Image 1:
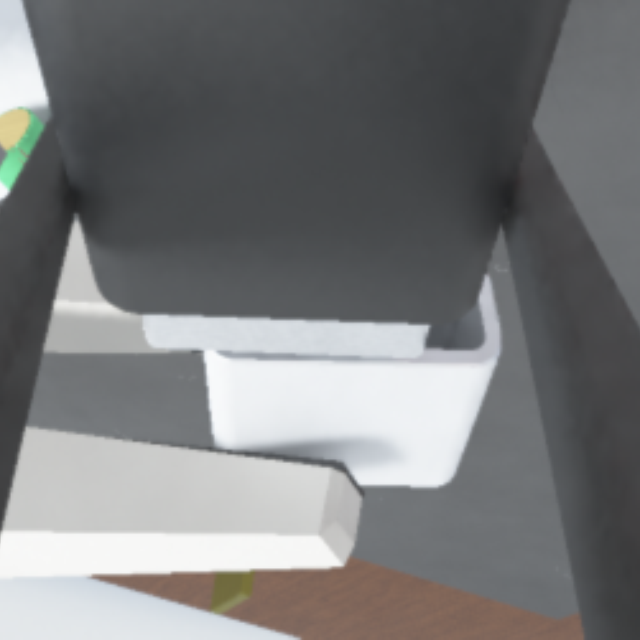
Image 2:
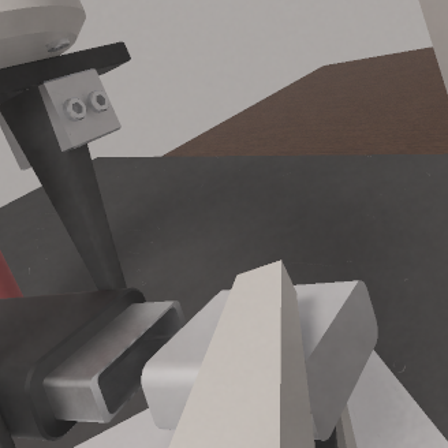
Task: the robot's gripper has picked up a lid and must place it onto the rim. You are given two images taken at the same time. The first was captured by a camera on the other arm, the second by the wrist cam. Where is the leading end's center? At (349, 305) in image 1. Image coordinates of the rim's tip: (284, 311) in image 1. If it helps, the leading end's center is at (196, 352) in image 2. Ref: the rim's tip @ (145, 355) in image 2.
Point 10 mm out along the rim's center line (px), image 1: (283, 356)
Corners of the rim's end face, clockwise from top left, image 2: (88, 381), (177, 298), (190, 335), (105, 426)
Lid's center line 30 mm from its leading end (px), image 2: (325, 351)
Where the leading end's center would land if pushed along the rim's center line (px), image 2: (173, 353)
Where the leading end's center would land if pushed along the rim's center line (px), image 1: (353, 276)

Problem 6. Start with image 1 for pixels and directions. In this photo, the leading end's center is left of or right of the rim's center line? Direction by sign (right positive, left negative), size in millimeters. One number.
+7

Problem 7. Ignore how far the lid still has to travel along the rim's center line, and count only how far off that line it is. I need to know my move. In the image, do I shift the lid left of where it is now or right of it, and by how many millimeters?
Left of it, 7 mm

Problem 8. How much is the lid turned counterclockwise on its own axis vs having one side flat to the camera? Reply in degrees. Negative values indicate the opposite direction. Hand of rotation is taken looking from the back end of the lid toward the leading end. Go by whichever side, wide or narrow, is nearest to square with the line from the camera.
-10

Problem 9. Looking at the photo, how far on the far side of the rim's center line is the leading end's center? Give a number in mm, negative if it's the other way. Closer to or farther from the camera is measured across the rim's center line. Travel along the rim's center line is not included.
+5

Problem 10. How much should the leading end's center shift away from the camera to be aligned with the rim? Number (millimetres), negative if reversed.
-5

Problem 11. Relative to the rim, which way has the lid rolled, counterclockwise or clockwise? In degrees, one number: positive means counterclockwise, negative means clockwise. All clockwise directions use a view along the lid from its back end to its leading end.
-1

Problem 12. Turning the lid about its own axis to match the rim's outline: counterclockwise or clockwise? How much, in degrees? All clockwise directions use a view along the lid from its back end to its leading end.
Counterclockwise, 1°

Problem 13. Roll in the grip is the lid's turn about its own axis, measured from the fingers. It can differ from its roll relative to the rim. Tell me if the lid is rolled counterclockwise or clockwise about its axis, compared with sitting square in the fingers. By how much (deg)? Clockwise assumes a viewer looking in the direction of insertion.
Clockwise, 13°
